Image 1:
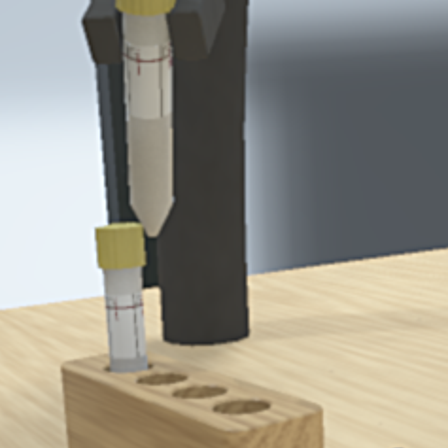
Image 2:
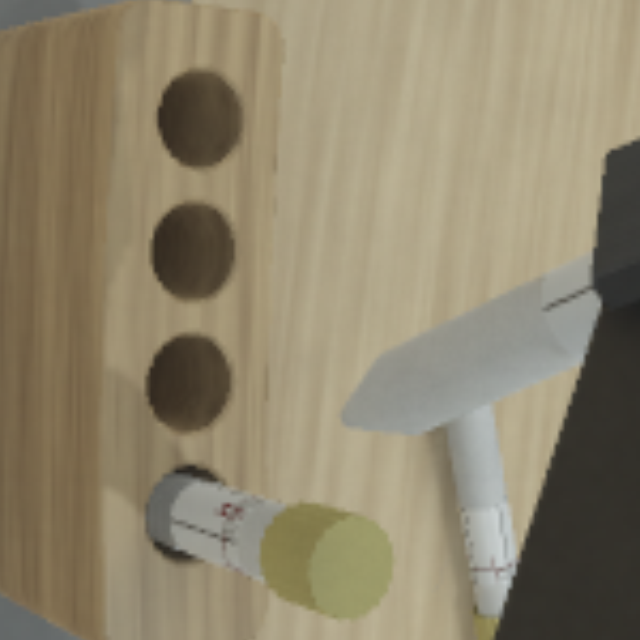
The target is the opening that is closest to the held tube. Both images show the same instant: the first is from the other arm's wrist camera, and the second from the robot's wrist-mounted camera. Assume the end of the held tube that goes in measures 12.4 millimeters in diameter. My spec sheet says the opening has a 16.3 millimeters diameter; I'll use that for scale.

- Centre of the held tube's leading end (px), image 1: [152, 233]
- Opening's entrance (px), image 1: [162, 378]
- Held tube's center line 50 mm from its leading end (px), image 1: [148, 78]
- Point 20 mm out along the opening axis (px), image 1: [157, 315]
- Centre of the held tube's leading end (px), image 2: [347, 418]
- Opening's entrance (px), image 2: [191, 384]
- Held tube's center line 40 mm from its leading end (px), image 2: [565, 317]
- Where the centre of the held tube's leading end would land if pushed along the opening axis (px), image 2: [189, 385]
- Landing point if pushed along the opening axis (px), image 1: [162, 377]
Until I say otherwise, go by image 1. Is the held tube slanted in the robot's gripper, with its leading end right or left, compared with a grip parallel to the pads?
Left
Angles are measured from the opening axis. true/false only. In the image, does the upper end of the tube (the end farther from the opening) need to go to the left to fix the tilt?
true
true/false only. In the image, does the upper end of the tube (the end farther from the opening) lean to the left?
false
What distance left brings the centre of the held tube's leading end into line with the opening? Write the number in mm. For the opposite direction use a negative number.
0.2
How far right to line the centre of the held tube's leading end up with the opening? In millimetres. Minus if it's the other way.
-0.2
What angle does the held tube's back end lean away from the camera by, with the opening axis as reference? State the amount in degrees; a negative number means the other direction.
-27
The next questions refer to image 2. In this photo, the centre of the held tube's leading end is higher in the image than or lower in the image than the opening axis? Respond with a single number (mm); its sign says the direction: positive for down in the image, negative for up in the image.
0.3
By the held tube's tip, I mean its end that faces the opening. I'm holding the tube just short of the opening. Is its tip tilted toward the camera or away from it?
Toward the camera.
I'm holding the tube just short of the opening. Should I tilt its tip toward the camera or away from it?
Away from the camera.
